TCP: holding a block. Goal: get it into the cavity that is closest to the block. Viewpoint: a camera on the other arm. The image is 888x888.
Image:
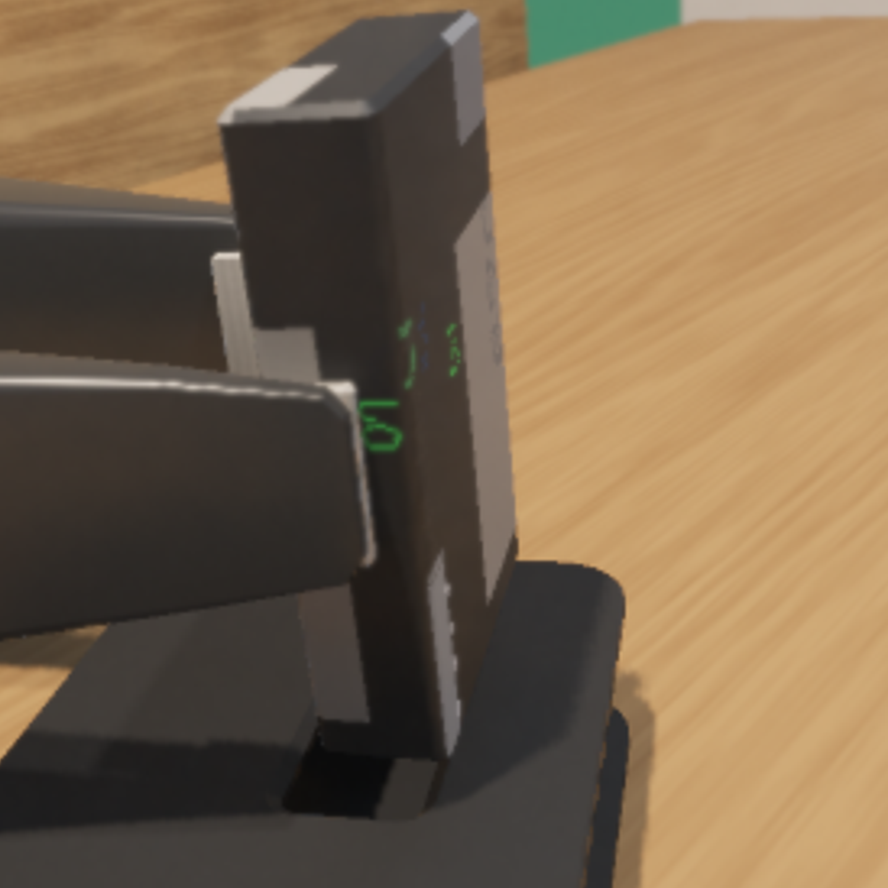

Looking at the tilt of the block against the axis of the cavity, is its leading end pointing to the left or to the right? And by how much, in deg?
1 degree right
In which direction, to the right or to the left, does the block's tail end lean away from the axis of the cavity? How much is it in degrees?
1 degree left
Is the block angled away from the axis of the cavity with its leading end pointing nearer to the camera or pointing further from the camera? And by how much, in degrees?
3 degrees further
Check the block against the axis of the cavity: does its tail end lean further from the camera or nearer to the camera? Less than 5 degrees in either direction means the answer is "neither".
neither
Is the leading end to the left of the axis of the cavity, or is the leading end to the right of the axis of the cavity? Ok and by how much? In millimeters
4.8 mm right
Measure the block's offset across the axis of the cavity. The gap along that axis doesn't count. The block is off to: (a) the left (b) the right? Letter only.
b
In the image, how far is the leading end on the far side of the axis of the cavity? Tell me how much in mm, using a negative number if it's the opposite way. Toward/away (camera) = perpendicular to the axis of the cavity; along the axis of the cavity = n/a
-1.4
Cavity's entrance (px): (392, 692)
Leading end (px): (430, 644)
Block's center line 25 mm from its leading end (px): (406, 442)
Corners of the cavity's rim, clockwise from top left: (373, 598), (488, 601), (417, 814), (274, 804)
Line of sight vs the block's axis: 56 degrees
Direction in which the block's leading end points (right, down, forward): [0.11, 0.88, 0.47]
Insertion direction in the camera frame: [0.10, 0.90, 0.42]
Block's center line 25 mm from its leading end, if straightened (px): (409, 436)
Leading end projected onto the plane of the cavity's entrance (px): (435, 694)
